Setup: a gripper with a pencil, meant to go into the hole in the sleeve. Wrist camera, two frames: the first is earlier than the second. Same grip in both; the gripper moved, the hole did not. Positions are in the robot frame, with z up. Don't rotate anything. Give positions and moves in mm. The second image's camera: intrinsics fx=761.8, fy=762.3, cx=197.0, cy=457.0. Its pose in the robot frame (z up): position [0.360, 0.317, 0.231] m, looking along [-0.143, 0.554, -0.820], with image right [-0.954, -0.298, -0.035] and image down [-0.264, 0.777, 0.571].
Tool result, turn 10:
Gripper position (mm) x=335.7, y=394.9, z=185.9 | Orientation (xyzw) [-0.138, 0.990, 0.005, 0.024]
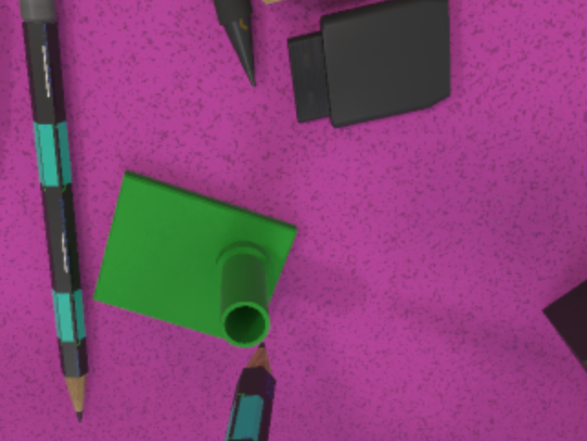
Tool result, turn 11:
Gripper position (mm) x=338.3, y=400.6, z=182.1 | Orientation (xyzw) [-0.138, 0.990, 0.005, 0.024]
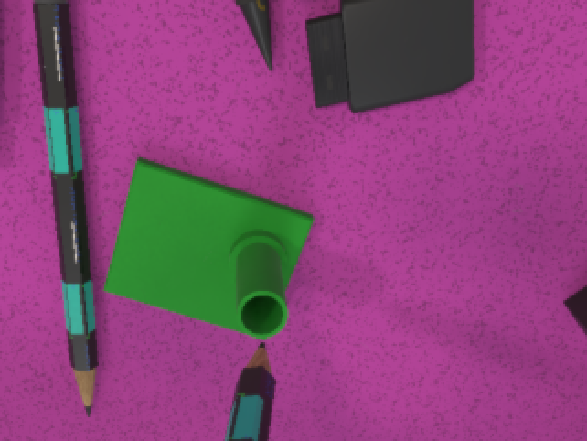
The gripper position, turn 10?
x=335.7, y=394.9, z=185.9

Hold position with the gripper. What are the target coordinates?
x=338.3, y=400.6, z=182.1

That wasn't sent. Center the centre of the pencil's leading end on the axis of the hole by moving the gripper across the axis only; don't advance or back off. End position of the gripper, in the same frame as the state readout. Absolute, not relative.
x=340.0, y=396.0, z=182.1
